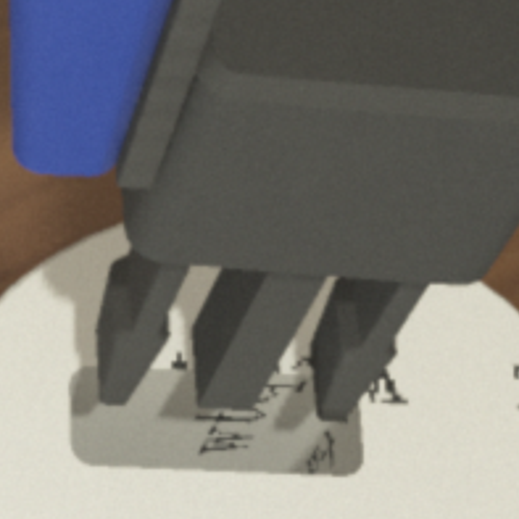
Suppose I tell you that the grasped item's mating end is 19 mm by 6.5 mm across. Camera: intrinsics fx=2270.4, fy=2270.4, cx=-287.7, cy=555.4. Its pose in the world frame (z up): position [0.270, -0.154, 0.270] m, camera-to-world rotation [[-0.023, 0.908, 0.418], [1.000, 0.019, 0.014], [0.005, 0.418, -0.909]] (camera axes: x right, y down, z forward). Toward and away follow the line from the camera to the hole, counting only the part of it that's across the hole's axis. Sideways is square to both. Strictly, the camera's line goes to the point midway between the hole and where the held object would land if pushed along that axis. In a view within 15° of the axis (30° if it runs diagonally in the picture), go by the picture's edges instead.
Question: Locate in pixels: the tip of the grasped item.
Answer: (218, 373)
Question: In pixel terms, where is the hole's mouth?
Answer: (215, 420)
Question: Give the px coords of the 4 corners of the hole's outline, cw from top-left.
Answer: (68, 365), (357, 377), (365, 477), (71, 465)
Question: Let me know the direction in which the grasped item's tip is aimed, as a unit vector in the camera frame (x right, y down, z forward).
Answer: [-0.09, 0.47, 0.88]
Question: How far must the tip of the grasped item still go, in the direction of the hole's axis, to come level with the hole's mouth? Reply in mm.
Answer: 1.4 mm
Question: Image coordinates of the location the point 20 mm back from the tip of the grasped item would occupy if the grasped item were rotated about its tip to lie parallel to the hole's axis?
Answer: (292, 224)
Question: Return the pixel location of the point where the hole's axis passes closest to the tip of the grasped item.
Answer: (220, 411)
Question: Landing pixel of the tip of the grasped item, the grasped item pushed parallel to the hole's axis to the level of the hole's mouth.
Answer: (214, 383)
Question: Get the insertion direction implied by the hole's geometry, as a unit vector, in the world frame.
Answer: [0.73, 0.00, -0.68]
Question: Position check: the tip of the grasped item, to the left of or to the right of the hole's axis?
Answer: left
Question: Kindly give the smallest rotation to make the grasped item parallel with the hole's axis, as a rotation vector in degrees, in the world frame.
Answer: [3, 5, 3]
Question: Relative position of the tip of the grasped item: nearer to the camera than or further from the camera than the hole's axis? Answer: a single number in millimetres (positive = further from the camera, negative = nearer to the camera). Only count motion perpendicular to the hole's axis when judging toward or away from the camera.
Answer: 2.6
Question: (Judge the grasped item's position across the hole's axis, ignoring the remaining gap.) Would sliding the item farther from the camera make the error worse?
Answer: Yes
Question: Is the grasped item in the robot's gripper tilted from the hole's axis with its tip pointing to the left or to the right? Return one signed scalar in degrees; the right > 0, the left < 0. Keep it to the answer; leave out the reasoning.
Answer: -1
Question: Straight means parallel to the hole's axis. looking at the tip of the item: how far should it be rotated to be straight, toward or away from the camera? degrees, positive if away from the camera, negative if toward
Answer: +7°
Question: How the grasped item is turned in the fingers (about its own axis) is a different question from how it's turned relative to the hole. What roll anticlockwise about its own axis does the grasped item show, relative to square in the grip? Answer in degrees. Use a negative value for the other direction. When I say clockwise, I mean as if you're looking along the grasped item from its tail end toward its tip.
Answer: 0
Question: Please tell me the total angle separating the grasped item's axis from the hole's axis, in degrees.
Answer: 7
